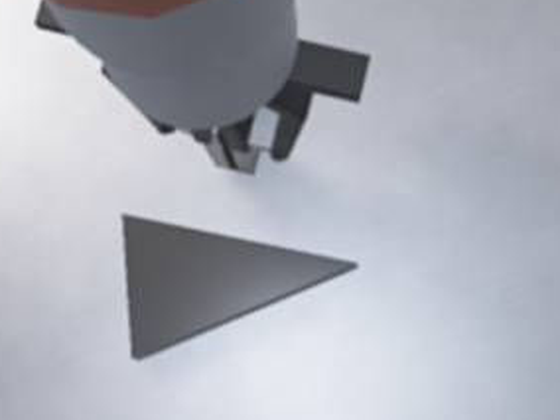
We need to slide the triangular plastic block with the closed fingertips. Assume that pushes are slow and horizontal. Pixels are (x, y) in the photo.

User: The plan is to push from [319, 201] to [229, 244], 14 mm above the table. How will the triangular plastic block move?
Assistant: It slides along with almost no turn.
